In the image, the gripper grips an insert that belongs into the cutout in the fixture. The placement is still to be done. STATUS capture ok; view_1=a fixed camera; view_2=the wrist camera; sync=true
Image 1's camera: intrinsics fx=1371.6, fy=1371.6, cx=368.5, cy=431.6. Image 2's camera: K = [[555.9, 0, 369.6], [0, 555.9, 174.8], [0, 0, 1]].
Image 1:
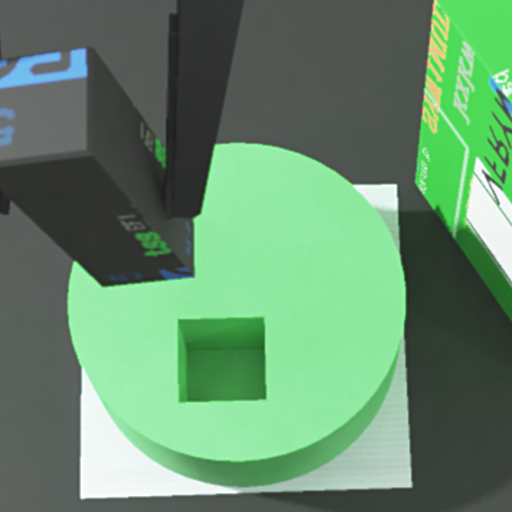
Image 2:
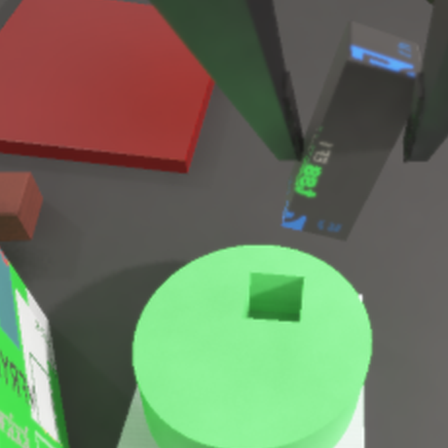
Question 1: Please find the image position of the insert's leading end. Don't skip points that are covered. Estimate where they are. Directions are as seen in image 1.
(149, 239)
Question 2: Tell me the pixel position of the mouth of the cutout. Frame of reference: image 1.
(221, 359)
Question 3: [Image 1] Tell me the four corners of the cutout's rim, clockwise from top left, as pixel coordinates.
(177, 318), (264, 316), (266, 400), (177, 402)
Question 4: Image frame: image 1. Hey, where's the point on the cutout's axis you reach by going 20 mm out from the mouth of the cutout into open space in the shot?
(216, 334)
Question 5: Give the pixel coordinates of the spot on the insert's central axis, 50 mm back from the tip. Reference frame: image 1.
(62, 138)
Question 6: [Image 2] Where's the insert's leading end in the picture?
(315, 212)
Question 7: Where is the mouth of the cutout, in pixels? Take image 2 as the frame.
(274, 296)
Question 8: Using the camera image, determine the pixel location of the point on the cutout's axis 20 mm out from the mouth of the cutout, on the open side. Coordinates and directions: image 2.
(276, 264)
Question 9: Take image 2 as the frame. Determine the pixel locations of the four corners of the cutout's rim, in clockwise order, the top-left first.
(250, 272), (304, 276), (300, 322), (241, 318)
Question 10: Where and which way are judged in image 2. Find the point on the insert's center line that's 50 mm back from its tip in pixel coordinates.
(368, 90)
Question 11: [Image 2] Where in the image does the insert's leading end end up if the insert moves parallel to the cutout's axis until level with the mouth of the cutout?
(301, 317)
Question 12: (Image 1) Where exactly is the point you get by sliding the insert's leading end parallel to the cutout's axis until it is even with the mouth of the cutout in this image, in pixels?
(176, 327)
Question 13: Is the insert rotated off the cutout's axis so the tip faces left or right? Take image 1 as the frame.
right
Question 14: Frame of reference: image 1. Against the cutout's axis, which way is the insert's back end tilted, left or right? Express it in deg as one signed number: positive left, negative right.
12
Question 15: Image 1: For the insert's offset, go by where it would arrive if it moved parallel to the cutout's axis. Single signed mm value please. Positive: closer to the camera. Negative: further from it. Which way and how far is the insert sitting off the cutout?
-11.6
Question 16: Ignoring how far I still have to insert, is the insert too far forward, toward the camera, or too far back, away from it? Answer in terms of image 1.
It's too far back.
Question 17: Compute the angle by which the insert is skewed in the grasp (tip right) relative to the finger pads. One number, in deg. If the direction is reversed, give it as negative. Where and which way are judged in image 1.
20
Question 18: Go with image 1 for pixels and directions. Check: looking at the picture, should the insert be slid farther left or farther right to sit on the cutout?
Farther right
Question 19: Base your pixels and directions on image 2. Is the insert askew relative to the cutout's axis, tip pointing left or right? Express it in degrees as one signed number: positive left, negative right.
12
